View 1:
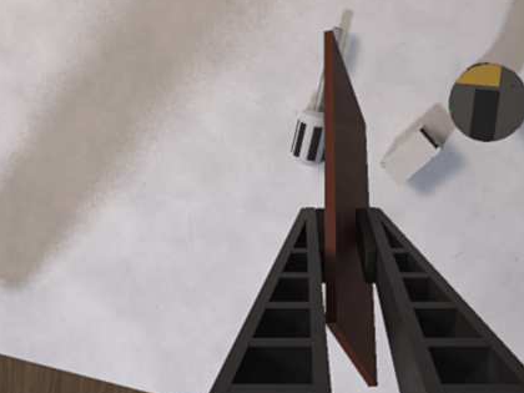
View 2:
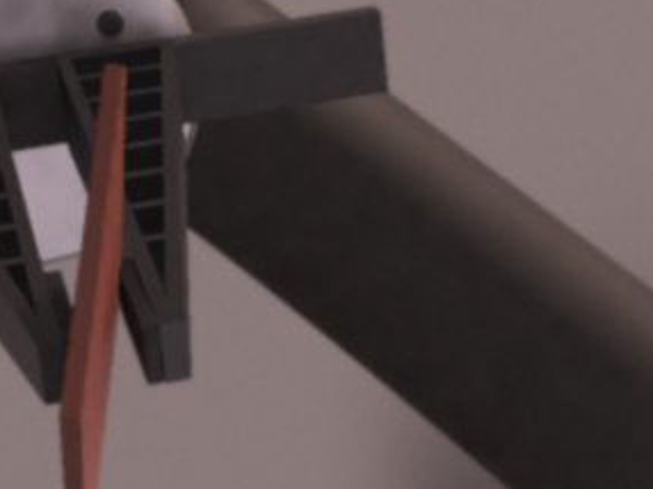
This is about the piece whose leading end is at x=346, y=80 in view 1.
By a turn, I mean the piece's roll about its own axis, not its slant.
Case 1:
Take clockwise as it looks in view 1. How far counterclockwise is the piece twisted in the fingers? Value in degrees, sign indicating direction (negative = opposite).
17

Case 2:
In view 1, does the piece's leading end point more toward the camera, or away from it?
Away

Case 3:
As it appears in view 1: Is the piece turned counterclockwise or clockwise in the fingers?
Counterclockwise
